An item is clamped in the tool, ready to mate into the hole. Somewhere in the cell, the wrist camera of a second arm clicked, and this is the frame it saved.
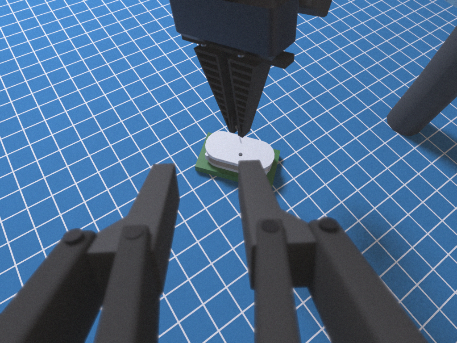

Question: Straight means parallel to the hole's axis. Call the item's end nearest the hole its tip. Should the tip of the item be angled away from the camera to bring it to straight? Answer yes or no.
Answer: no

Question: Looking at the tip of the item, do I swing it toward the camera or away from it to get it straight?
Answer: Toward

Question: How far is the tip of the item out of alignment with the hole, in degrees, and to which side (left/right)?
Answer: 8 degrees, right

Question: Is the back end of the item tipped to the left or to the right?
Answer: left
